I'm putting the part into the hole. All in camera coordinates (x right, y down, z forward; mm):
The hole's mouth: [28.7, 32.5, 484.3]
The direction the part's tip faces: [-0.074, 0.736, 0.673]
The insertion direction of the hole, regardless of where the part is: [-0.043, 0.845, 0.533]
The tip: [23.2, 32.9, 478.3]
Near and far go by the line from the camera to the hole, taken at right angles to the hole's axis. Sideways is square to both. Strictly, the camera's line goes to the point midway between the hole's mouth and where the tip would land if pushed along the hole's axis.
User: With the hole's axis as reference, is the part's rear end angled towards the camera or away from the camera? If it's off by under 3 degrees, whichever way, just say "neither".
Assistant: Towards
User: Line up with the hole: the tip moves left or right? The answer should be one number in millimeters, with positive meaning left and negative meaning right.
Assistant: -5
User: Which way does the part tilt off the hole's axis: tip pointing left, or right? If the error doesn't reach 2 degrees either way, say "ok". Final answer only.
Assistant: Left
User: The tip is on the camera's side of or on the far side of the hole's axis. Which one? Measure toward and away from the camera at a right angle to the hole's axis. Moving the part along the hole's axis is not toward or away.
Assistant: Camera's side
